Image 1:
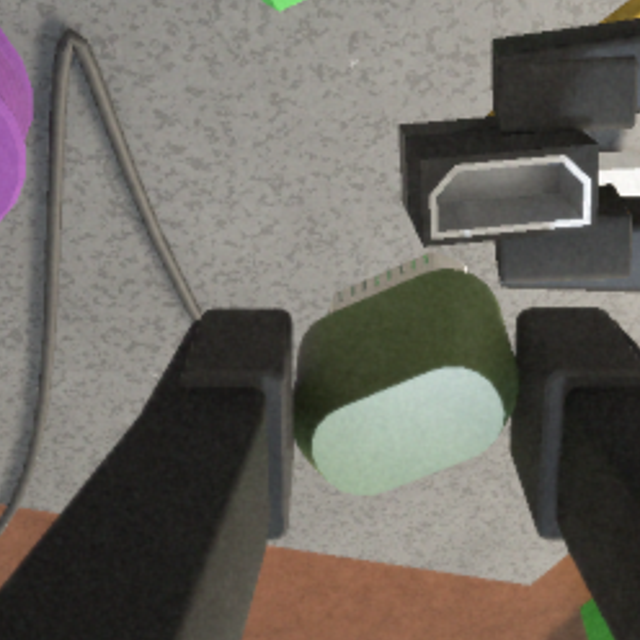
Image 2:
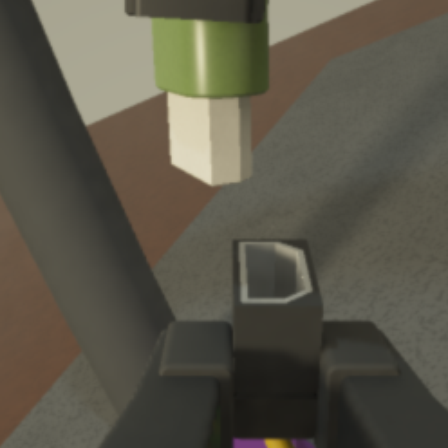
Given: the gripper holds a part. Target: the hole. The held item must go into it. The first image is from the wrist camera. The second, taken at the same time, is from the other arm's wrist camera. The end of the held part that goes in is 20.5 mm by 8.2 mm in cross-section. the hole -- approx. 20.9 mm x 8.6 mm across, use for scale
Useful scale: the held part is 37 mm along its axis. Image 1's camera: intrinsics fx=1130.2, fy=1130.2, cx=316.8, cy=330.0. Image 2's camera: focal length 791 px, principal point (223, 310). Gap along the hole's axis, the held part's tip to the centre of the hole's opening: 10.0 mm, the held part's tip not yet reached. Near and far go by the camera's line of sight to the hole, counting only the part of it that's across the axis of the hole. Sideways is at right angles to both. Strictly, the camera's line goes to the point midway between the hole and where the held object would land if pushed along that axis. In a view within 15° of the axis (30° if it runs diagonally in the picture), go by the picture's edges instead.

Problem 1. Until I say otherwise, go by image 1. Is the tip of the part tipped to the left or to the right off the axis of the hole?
right
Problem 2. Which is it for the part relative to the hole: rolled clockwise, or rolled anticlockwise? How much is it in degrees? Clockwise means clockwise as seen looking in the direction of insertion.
anticlockwise, 21.4°
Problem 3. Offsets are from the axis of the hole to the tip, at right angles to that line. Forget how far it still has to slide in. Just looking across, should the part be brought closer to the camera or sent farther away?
closer
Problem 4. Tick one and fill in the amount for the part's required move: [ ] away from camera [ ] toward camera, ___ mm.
Toward camera, 0.7 mm
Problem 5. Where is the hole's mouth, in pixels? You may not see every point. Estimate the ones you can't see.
(510, 196)
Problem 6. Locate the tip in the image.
(395, 297)
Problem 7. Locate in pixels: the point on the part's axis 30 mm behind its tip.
(404, 403)
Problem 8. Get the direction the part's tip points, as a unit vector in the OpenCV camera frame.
[0.03, -0.42, 0.91]
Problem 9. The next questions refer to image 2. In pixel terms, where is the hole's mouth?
(273, 269)
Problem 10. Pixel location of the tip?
(213, 172)
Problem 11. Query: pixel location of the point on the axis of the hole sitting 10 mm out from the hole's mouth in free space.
(275, 208)
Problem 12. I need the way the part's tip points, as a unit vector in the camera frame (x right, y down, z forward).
[0.03, 0.93, 0.37]
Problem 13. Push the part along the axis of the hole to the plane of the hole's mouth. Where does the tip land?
(213, 227)
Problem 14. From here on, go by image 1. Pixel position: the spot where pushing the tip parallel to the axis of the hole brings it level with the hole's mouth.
(386, 272)
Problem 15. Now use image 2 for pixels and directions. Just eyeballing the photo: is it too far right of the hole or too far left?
It's too far left.
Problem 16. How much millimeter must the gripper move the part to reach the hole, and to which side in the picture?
10.0 mm to the right
